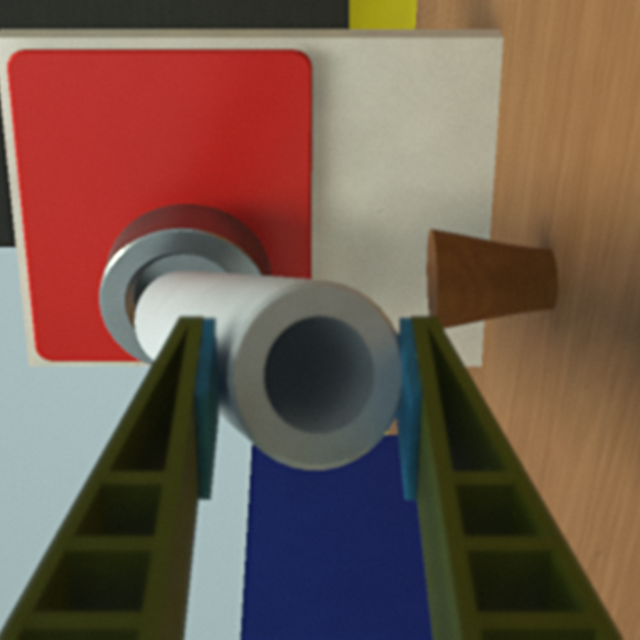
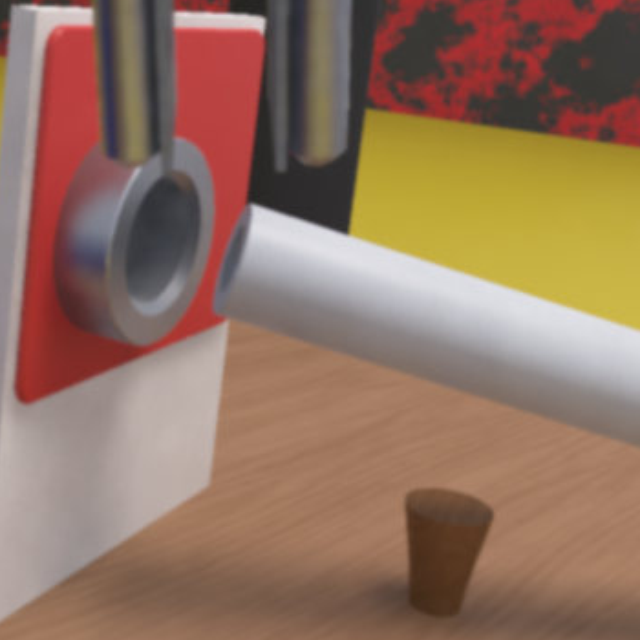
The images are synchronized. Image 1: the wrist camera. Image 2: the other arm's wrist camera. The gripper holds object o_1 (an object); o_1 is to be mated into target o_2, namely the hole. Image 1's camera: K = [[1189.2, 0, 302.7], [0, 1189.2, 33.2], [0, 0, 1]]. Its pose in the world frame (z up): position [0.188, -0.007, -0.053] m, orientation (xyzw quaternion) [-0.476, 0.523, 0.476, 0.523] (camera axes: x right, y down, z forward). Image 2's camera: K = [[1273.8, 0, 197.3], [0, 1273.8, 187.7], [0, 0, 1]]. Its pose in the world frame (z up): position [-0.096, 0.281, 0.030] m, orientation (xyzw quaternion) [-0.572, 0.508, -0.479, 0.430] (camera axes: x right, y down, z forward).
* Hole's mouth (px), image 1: [184, 303]
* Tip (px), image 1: [183, 319]
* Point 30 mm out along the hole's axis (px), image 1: [171, 382]
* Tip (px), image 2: [232, 258]
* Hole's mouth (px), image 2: [165, 243]
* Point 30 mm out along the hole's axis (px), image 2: [303, 274]
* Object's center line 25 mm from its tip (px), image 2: [350, 297]
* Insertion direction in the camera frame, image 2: [-0.87, -0.18, 0.45]
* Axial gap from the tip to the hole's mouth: 12.8 mm
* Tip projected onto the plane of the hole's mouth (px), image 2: [175, 245]
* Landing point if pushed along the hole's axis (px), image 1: [188, 288]
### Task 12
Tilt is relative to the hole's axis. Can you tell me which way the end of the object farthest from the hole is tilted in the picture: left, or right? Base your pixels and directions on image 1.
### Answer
Right
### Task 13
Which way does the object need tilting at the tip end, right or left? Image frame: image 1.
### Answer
Right
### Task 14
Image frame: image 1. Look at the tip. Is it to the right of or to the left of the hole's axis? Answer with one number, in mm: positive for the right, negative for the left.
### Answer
0.4
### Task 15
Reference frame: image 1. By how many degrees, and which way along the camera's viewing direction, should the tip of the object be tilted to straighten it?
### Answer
33.9° toward the camera
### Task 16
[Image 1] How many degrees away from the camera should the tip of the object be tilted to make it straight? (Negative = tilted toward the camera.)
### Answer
-33.9°
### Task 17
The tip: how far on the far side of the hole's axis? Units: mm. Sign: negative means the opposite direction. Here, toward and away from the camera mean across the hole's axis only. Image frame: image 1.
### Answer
-4.6
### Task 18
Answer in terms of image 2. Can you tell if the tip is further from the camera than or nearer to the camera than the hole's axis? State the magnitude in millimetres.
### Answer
4.6 mm further
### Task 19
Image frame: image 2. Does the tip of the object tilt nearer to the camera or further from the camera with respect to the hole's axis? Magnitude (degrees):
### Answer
34.3 deg nearer
